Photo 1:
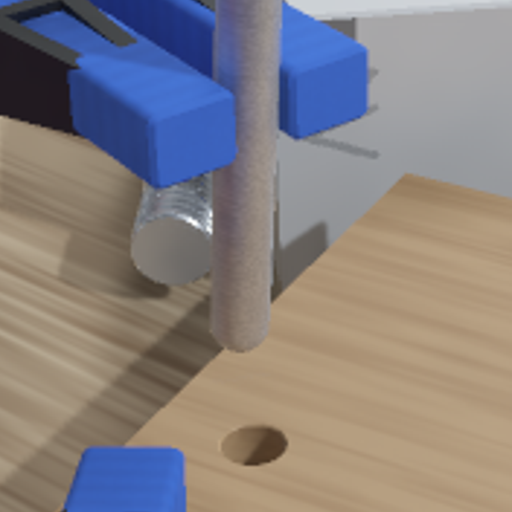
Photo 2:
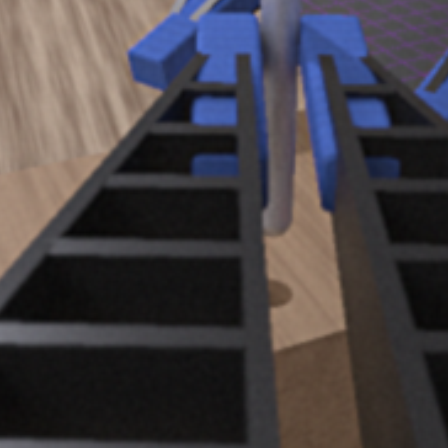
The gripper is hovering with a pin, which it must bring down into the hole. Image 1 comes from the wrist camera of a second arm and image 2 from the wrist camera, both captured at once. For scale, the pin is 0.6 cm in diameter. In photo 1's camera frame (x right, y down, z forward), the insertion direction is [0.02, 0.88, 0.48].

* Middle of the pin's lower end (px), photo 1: (239,344)
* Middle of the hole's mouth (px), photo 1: (253,444)
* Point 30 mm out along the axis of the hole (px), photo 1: (241,193)
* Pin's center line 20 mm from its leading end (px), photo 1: (243,186)
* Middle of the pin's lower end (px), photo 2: (272,234)
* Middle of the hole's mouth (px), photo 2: (270,292)
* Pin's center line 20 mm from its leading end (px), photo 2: (277,107)
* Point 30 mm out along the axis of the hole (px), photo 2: (275,117)
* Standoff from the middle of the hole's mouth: 11.4 mm
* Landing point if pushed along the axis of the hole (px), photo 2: (270,300)
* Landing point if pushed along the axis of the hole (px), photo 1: (243,435)

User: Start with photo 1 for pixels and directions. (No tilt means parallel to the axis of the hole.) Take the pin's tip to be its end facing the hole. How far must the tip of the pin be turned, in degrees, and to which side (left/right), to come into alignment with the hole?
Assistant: 3 degrees, right

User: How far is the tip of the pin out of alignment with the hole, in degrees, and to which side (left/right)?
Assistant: 3 degrees, left

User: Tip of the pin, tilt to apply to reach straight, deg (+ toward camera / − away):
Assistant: 7°

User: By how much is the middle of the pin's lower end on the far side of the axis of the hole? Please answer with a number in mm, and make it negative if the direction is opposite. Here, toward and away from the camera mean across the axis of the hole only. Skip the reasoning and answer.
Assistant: 1.6

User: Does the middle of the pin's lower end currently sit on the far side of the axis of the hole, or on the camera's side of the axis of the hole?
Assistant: Far side
